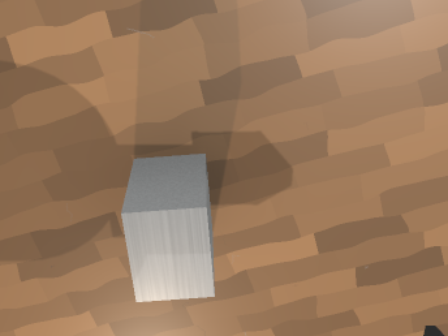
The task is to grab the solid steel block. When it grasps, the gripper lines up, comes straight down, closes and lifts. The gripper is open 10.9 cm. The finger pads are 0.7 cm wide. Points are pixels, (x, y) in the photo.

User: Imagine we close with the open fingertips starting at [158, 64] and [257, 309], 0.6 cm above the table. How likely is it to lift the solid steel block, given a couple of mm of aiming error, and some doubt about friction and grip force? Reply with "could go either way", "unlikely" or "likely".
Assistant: could go either way
